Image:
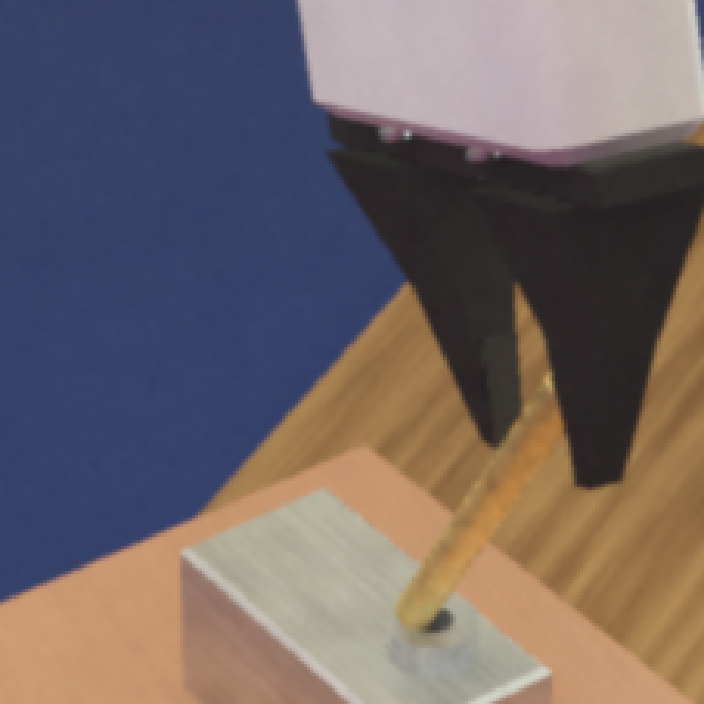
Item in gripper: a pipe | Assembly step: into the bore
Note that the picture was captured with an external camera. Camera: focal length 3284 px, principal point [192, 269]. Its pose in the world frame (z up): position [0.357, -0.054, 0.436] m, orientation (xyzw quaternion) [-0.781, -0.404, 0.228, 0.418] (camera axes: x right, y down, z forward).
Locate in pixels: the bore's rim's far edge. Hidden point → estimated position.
[433, 605]
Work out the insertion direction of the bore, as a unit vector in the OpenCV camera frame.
[0.02, 0.84, 0.55]
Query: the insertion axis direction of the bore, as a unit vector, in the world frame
[0.00, 0.00, -1.00]
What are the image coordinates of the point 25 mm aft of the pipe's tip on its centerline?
[449, 560]
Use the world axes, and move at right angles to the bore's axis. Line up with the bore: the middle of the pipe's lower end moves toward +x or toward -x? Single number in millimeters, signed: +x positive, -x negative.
1.7
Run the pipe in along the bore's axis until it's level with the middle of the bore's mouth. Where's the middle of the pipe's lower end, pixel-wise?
[414, 619]
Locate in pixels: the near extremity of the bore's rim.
[432, 632]
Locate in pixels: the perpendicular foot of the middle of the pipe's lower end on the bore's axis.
[433, 609]
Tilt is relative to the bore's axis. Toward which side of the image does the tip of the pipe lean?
Left
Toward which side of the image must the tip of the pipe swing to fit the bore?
Right
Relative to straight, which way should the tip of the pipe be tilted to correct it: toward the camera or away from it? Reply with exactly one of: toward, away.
toward
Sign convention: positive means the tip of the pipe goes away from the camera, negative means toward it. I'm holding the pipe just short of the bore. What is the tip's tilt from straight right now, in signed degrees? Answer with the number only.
29
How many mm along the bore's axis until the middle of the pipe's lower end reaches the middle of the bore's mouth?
2.1 mm
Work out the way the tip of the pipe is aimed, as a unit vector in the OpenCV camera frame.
[-0.18, 0.44, 0.88]
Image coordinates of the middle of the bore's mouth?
[432, 618]
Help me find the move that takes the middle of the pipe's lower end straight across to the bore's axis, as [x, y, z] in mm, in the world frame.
[1.7, 2.8, 0.0]
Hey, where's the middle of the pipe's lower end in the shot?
[414, 610]
